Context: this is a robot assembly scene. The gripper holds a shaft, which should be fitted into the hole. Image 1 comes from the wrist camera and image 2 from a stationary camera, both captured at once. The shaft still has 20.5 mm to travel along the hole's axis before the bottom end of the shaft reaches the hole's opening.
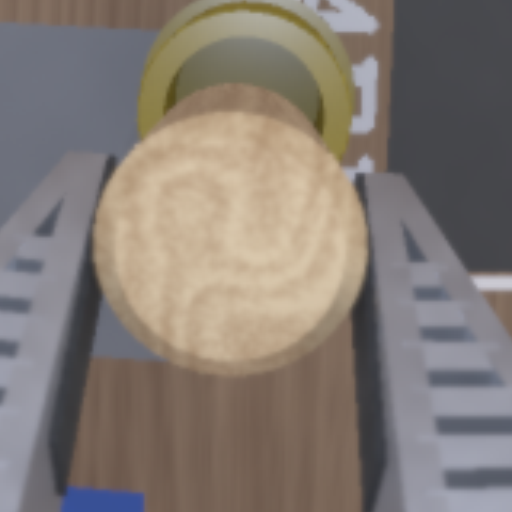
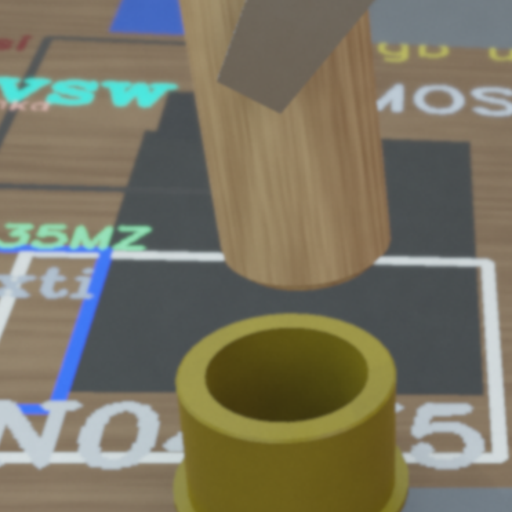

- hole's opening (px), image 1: x=243, y=116
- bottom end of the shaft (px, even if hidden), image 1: x=235, y=172
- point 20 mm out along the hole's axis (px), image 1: x=238, y=142
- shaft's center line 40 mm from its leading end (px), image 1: x=231, y=234
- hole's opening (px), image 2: x=287, y=373
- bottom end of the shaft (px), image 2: x=308, y=254
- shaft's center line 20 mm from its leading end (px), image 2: x=290, y=121
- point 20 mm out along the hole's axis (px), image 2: x=281, y=255
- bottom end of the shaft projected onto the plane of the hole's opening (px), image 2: x=313, y=374
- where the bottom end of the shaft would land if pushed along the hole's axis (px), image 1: x=240, y=141

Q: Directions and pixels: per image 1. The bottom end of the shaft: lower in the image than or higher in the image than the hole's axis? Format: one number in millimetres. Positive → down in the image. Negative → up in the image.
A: 3.6

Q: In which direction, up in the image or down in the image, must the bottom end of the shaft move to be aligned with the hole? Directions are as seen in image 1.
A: up

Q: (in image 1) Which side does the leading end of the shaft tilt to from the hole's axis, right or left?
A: left

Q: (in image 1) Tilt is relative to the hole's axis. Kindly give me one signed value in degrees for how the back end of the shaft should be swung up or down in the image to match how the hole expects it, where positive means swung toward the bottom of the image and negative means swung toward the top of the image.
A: +5°

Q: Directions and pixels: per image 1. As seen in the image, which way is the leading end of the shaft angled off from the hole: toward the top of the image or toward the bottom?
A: bottom
